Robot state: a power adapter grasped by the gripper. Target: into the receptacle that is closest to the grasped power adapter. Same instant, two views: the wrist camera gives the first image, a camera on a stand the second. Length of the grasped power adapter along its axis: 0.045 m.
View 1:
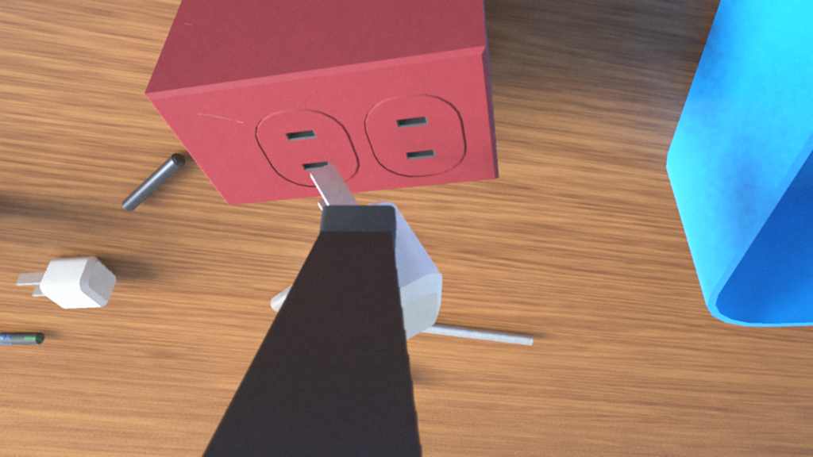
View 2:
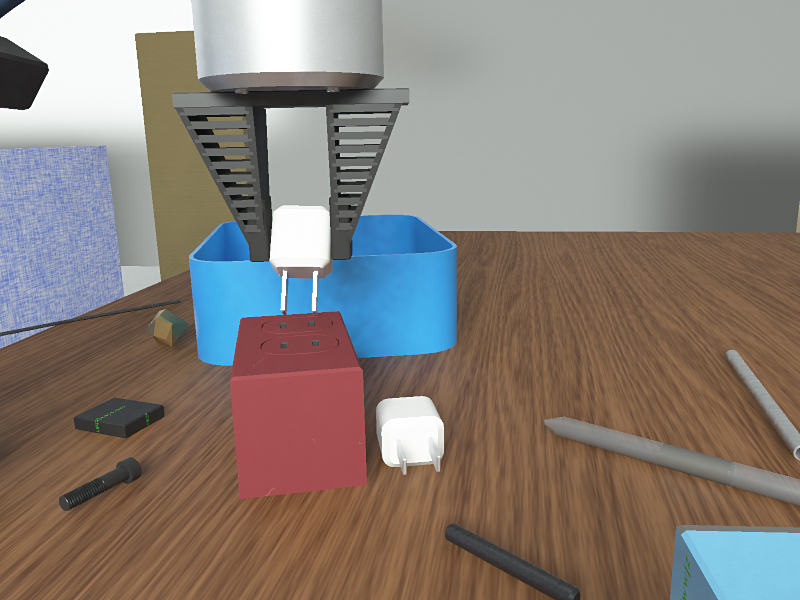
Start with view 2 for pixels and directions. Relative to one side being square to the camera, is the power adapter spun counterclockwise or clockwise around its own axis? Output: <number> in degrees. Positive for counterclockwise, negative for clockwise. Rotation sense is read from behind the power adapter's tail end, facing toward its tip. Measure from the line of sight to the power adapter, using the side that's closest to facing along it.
-8
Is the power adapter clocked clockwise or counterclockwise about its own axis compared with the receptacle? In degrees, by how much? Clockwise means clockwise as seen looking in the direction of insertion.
Clockwise, 9°
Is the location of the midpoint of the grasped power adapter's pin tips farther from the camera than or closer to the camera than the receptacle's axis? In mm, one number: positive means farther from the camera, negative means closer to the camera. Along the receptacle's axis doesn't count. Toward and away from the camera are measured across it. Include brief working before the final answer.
View 2: tip at (299, 313), receptacle at (300, 344)
View 1: tip at (324, 183), receptacle at (308, 151)
Let g be the gap along the axis, d the offset away from view 2's camera, and s the offset to the right in view 2
s ≈ 0.3 mm
In view 2 it looks 12.7 mm out along the axis: 0.96 g + 0.3 d = 12.7
In view 1 it looks 5.4 mm across the axis (right is positive): 0.92 d + 0.4 s = 5.4
Solving: g = 11.4 mm, d = 5.7 mm
=> +5.7
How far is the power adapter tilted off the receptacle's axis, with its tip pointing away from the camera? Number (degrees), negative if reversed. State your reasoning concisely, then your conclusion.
If it were straight, the power adapter would be seen about 75° from end-on
It's seen about 105° from end-on
Its tail end leans 105 - 75 = 30° farther from the camera, so its tip points closer to the camera
=> -30
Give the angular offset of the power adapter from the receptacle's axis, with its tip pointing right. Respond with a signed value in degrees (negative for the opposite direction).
-6
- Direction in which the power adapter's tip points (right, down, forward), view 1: [-0.48, -0.74, 0.47]
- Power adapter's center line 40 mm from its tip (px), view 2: (303, 223)
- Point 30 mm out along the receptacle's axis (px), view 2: (295, 272)
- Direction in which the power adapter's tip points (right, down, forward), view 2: [-0.01, 0.96, -0.29]
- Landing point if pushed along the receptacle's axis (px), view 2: (300, 340)
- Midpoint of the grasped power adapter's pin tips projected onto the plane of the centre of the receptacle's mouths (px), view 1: (329, 150)
